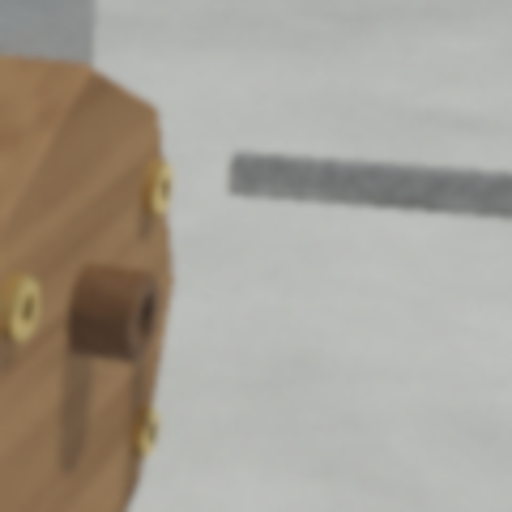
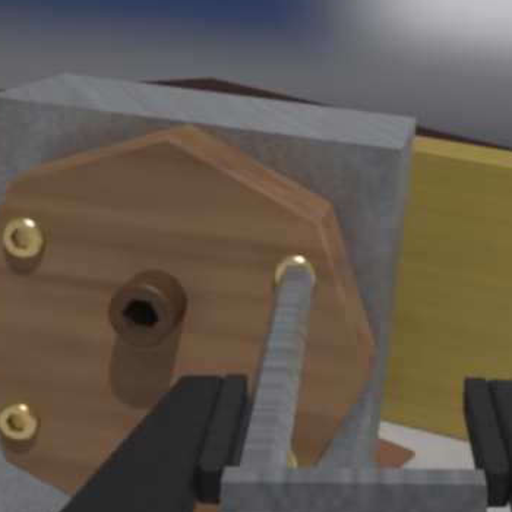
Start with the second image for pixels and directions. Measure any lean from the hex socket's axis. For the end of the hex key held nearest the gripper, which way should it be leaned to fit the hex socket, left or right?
left
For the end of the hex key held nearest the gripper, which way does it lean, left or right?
right
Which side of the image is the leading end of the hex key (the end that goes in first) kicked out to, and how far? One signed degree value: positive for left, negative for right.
7°
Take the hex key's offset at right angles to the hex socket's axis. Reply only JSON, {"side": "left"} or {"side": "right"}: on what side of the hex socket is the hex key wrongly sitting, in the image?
{"side": "right"}
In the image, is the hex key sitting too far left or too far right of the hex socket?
Right
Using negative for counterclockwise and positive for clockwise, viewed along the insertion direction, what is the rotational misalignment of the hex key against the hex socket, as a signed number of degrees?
-5°
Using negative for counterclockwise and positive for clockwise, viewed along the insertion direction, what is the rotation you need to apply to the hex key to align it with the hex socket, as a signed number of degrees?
+5°
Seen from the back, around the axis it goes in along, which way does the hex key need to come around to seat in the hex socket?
Clockwise
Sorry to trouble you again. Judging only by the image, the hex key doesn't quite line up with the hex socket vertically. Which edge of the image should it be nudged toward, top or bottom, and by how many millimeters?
Bottom, 7 mm
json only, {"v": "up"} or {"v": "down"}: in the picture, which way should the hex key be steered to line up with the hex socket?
{"v": "down"}
